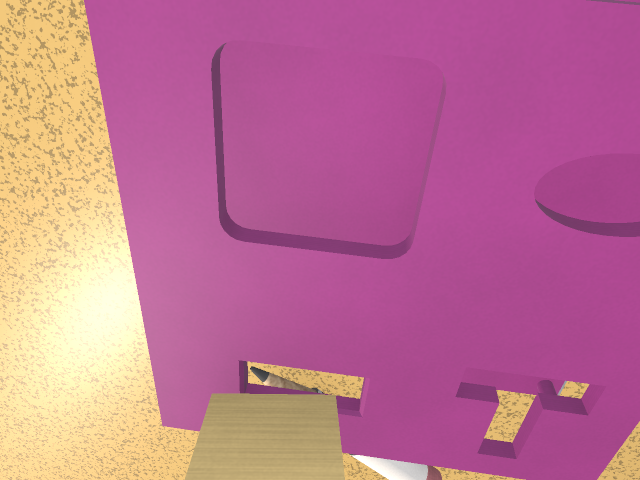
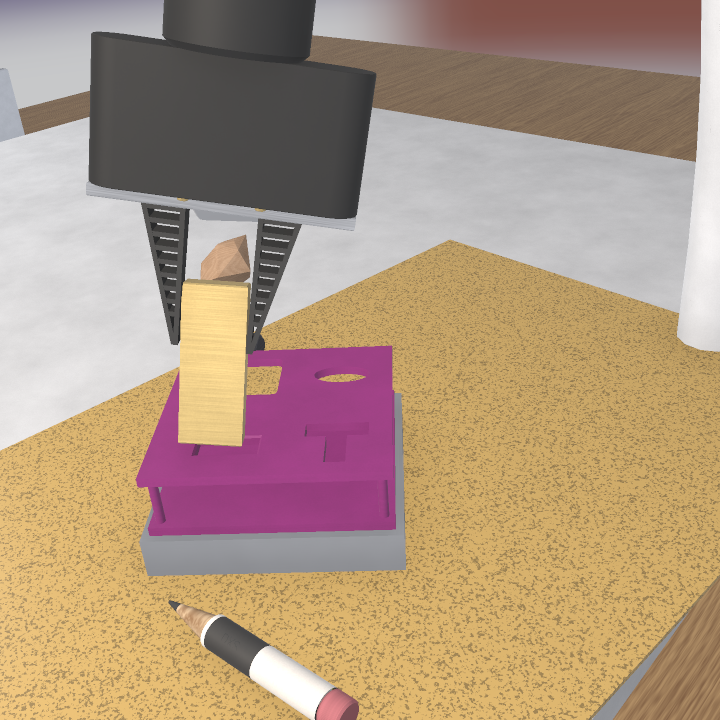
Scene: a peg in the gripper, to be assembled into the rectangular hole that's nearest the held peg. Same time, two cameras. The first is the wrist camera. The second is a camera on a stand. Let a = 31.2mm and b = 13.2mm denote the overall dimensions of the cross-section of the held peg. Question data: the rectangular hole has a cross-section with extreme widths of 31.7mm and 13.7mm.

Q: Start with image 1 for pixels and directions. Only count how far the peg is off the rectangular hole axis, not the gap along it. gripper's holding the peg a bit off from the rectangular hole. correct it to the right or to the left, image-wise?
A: to the right

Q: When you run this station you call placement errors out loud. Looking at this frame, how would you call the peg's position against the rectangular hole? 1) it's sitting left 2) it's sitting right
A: 1

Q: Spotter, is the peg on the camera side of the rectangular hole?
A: No

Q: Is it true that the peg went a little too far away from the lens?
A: Yes

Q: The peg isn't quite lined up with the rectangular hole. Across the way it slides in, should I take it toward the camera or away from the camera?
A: toward

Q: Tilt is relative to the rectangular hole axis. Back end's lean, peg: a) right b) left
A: a

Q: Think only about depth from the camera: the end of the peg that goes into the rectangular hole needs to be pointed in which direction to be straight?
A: Toward the camera

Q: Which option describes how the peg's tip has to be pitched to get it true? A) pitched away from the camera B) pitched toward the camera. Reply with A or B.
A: B

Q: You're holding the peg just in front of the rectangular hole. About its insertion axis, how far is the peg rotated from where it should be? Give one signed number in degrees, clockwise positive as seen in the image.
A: -3°
